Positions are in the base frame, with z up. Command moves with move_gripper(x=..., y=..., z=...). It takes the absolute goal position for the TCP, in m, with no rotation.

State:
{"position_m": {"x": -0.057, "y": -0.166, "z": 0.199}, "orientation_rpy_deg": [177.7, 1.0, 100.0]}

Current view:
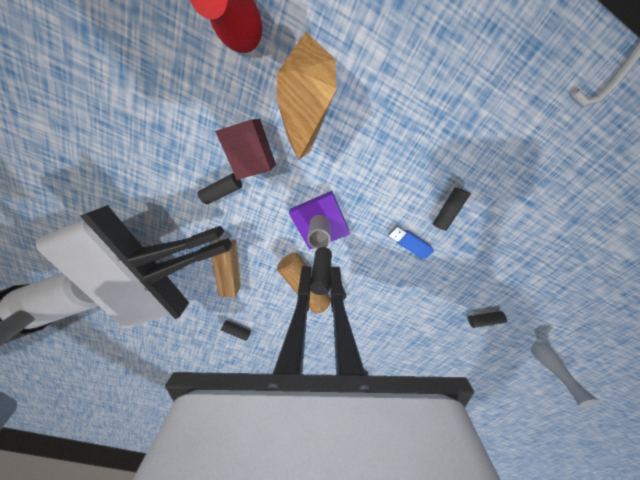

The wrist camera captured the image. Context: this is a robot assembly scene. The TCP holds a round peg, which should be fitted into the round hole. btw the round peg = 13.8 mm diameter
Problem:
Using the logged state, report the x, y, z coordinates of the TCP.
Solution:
{"x": -0.057, "y": -0.166, "z": 0.199}
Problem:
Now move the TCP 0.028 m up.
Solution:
move_gripper(x=-0.057, y=-0.166, z=0.227)
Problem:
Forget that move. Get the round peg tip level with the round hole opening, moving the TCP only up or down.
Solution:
move_gripper(x=-0.057, y=-0.166, z=0.193)
